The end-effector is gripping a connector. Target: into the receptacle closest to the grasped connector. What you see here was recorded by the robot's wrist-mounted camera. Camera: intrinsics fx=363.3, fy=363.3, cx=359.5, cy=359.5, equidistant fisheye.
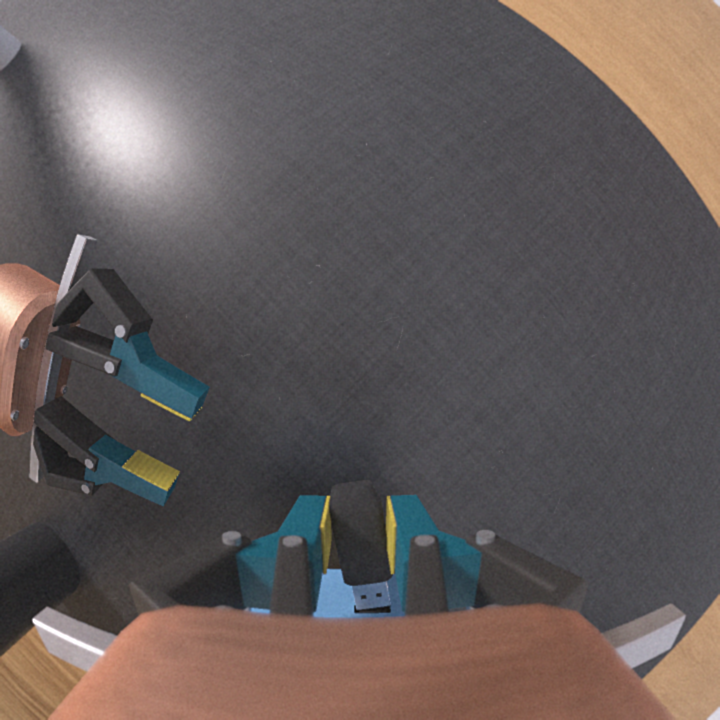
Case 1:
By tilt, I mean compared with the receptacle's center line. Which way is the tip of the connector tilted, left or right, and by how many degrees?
Right, 9 degrees

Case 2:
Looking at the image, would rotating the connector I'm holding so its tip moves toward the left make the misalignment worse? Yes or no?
No

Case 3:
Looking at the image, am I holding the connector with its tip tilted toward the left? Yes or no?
No

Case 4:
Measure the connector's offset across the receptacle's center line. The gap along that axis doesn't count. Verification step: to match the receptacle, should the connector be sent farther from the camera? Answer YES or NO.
NO

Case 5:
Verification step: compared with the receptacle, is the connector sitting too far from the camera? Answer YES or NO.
YES

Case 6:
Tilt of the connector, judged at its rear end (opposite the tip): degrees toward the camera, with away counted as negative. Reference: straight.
-2°

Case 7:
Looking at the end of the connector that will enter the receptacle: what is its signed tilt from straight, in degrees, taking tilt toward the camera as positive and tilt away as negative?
2°

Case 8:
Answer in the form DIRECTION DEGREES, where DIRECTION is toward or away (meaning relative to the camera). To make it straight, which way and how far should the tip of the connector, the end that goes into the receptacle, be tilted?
away 2
